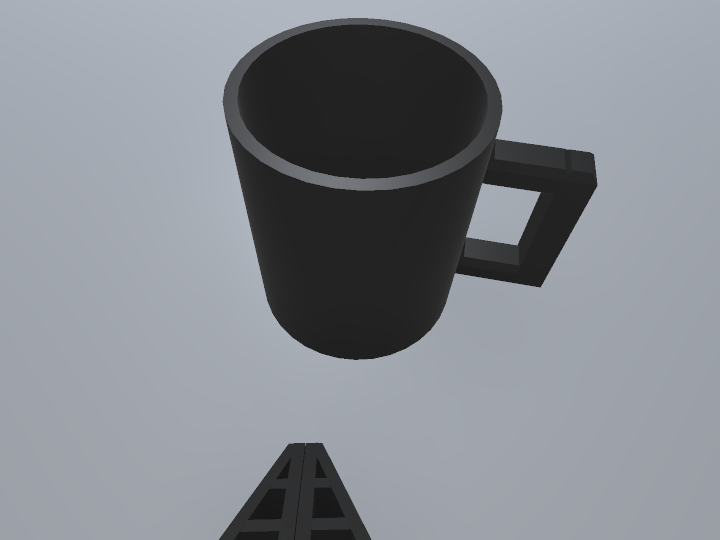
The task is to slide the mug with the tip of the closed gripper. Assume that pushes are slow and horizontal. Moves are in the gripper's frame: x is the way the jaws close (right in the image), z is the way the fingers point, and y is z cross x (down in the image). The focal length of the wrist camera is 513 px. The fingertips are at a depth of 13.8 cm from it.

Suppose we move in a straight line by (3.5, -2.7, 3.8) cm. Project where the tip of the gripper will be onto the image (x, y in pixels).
(420, 310)

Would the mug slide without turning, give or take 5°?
No.
